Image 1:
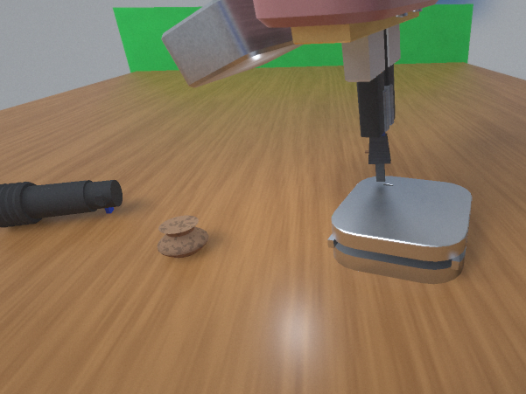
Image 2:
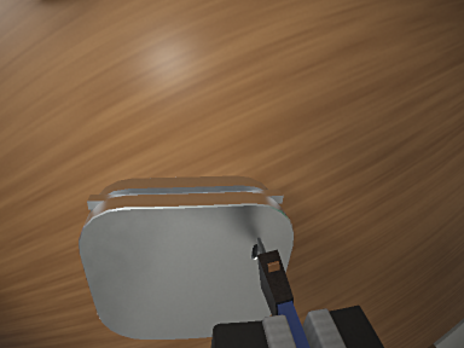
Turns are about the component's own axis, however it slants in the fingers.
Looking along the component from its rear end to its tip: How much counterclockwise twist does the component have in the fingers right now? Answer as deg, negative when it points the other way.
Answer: +13
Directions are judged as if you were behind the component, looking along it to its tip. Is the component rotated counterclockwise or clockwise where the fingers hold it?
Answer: counterclockwise
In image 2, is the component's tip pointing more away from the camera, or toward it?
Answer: away
